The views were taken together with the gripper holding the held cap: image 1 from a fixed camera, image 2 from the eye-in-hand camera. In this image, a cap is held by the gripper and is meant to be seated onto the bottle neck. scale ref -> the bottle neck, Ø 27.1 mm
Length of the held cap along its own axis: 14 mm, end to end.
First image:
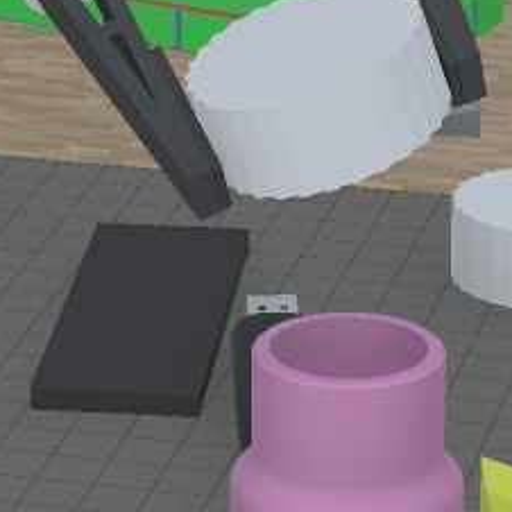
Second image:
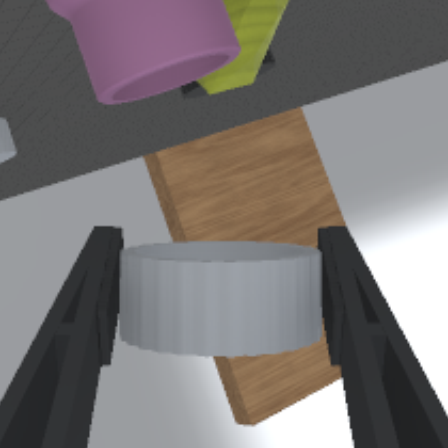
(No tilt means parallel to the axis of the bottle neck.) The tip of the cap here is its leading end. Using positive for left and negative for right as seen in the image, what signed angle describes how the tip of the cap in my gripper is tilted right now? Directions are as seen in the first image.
-18°
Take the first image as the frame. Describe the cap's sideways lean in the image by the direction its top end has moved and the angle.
Left, 18°
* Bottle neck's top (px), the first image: (348, 347)
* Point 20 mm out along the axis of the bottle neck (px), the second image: (209, 184)
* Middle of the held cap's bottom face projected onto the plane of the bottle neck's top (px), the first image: (330, 342)
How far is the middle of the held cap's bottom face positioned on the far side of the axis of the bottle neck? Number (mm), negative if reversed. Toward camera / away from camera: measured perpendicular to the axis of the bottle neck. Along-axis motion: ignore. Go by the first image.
1.8
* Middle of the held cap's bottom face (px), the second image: (220, 250)
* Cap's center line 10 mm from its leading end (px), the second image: (220, 310)
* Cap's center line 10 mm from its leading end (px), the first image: (311, 69)
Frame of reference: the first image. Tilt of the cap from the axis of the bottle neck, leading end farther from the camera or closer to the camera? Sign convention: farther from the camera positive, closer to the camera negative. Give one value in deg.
9
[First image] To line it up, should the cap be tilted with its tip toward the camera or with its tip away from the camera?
Tilt it 9° with its tip toward the camera.
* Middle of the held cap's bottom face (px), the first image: (333, 130)
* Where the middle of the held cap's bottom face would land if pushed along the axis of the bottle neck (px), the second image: (159, 79)
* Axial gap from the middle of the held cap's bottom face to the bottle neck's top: 31.2 mm
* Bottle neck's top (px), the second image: (170, 78)
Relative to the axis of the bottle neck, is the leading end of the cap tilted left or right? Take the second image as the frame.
Right
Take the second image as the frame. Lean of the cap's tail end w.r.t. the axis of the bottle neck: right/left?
Left
